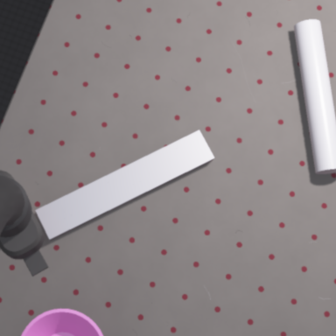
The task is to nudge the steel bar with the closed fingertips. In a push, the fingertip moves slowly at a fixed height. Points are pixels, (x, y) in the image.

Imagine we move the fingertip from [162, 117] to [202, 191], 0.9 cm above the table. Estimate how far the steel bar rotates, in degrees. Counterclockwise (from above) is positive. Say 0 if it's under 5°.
-30
